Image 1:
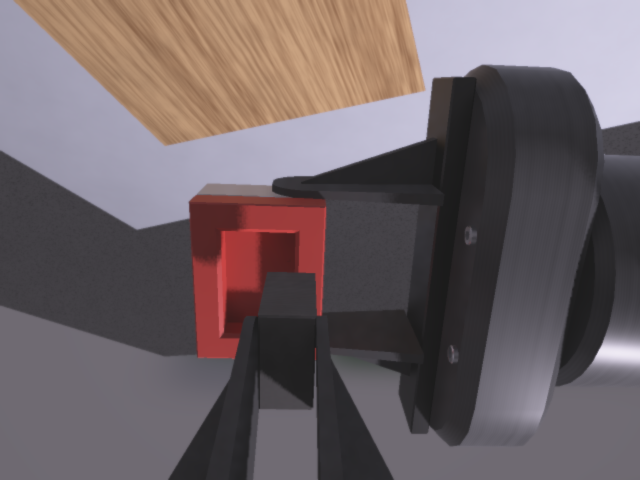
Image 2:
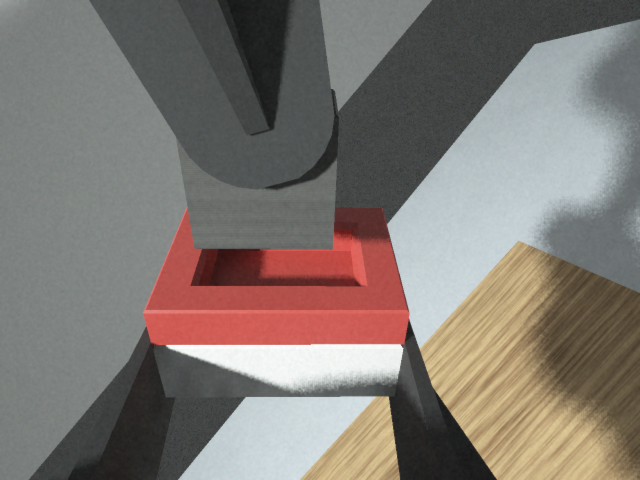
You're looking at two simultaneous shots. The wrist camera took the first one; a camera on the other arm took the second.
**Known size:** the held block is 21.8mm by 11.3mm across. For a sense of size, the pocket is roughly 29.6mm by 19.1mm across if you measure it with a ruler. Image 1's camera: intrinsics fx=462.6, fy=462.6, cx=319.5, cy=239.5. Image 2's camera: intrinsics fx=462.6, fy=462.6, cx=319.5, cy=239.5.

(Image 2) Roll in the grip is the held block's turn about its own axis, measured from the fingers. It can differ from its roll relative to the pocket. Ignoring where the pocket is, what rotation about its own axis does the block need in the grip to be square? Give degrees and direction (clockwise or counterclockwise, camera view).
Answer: 2° counterclockwise

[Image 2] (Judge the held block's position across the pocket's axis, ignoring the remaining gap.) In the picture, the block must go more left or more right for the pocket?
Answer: More right

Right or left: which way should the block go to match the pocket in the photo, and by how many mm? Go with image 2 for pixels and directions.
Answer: Right, 2.6 mm

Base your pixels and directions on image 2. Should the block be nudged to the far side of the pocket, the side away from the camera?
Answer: Yes

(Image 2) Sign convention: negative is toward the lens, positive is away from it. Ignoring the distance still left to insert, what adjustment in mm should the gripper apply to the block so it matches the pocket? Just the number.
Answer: 8.9
